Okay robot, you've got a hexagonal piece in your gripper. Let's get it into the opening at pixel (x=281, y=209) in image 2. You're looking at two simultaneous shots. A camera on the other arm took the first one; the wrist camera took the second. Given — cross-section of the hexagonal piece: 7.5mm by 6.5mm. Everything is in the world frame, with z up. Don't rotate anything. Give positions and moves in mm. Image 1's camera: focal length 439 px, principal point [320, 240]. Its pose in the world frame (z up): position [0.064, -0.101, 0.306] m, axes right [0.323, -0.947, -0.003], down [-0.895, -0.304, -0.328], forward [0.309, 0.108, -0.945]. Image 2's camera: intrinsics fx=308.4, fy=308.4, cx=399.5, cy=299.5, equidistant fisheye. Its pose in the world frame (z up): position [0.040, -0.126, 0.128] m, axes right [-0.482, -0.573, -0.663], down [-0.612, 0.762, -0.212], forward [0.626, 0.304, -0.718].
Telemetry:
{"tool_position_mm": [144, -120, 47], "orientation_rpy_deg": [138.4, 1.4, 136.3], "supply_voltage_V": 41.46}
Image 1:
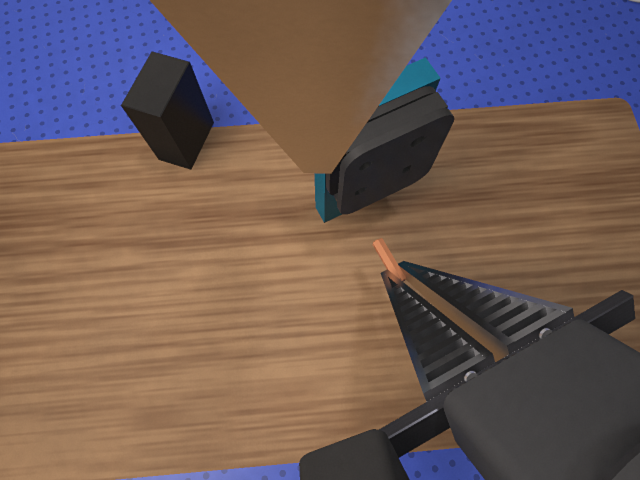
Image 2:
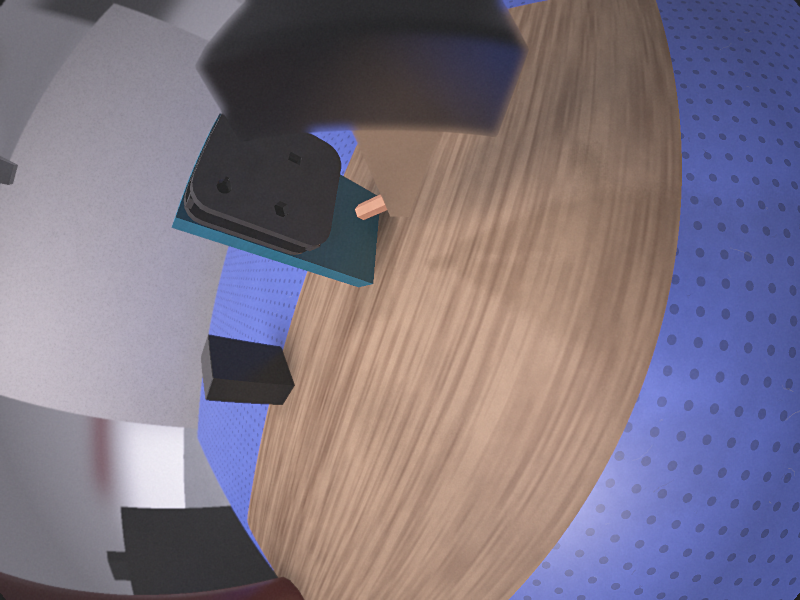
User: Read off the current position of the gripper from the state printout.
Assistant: [144, -120, 47]

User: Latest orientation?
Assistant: [138.4, 1.4, 136.3]

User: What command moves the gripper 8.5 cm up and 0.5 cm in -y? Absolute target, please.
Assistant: [144, -125, 132]

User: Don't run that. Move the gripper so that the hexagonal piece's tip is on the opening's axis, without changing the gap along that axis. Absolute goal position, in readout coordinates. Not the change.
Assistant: [143, -119, 75]
